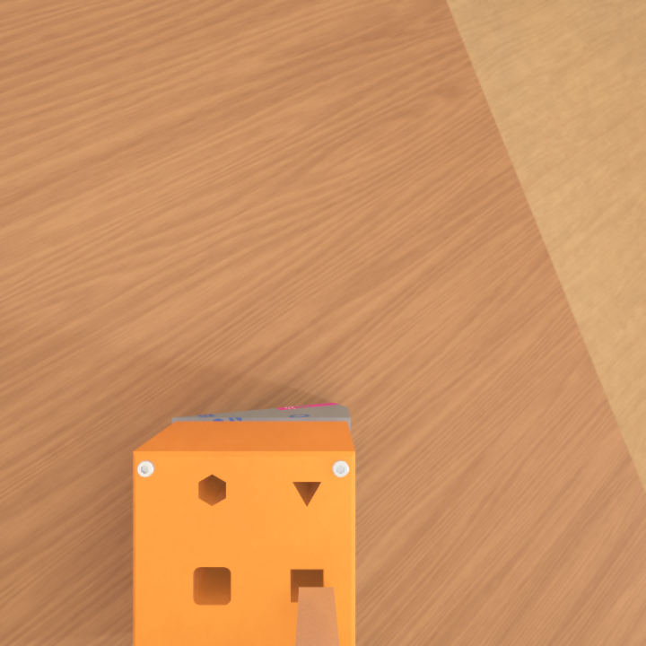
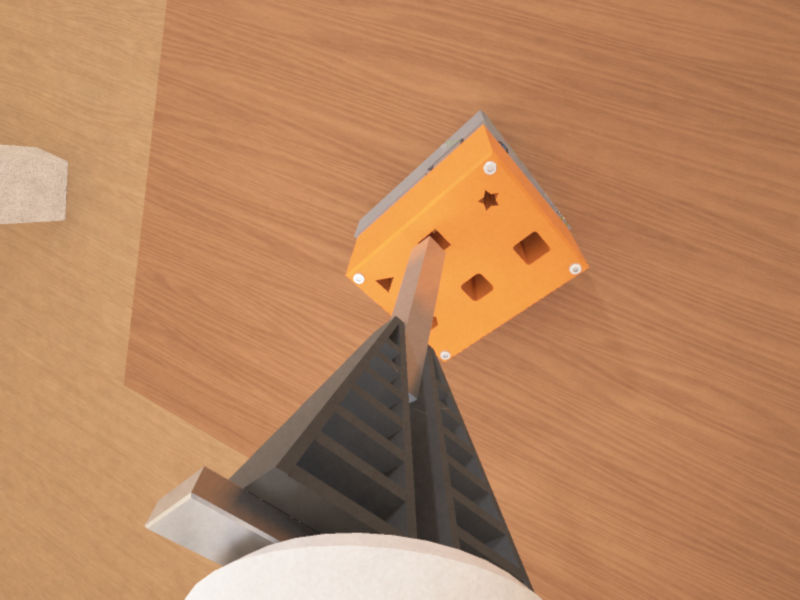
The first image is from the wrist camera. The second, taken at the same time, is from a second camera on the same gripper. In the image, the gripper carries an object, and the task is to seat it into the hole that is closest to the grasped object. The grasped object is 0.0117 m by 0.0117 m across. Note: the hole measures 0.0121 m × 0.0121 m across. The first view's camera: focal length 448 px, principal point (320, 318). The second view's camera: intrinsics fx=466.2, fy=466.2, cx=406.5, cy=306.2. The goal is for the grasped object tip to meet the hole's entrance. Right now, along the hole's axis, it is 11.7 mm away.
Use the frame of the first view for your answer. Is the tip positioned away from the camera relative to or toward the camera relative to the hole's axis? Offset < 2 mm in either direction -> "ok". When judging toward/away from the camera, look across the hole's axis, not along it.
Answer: ok

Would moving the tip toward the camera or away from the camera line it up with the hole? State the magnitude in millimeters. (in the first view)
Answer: 0 mm

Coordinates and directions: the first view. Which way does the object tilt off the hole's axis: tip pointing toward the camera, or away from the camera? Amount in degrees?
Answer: Away, 8 deg

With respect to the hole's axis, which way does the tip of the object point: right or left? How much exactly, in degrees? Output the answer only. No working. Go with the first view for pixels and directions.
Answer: Left, 1 deg

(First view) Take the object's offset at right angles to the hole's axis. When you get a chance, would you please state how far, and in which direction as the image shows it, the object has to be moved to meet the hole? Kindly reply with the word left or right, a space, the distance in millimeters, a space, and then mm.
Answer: left 3 mm

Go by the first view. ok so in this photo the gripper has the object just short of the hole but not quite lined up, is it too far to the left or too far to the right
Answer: too far to the right
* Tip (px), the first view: (316, 605)
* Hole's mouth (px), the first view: (306, 586)
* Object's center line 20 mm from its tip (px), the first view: (316, 639)
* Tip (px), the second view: (428, 250)
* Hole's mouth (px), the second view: (434, 244)
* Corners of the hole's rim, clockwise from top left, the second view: (417, 243), (435, 228), (451, 245), (433, 259)
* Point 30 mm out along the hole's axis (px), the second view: (433, 274)
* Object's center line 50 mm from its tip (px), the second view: (412, 316)
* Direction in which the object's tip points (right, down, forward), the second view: [0.17, -0.62, 0.77]
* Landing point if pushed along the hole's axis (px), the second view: (429, 240)
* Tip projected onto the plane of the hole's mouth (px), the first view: (316, 585)

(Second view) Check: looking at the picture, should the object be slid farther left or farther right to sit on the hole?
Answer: Farther right

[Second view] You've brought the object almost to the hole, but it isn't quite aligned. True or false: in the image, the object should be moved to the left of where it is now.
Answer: False
